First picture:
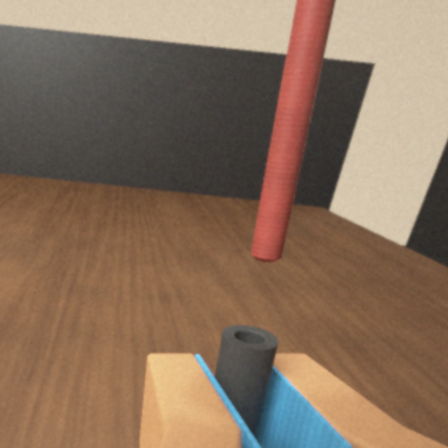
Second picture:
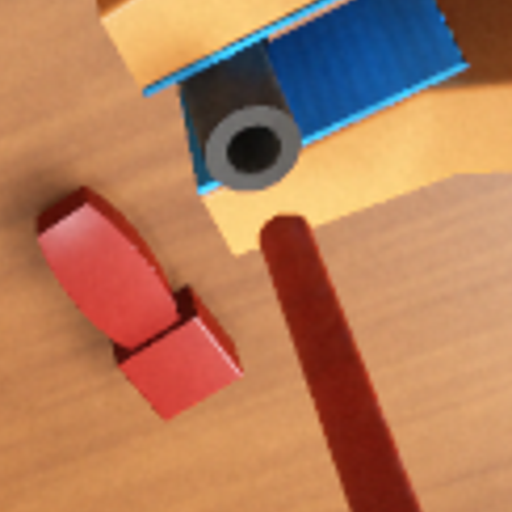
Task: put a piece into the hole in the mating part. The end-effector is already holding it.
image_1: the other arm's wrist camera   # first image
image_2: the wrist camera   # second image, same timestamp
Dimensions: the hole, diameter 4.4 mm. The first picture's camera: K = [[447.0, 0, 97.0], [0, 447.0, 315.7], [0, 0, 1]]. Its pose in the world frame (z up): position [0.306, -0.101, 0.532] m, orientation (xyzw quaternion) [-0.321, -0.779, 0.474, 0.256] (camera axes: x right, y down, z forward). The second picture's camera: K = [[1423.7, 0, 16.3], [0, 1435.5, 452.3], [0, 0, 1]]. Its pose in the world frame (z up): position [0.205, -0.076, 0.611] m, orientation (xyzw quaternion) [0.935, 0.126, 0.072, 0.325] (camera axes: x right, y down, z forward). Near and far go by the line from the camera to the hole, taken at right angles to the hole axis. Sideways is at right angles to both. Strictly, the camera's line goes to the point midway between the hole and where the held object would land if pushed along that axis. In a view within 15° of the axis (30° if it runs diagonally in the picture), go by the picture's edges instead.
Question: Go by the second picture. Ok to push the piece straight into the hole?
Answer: Yes. It's lined up and straight, so push it straight in.
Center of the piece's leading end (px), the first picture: [265, 259]
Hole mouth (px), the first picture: [249, 336]
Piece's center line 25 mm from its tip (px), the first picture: [306, 50]
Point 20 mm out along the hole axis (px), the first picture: [277, 200]
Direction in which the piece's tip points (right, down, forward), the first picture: [-0.03, 0.91, 0.41]
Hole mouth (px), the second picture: [253, 150]
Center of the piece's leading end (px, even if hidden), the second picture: [282, 230]
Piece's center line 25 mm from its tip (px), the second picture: [363, 449]
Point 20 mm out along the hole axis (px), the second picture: [305, 292]
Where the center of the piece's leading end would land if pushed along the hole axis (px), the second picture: [253, 150]
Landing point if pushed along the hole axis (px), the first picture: [249, 336]
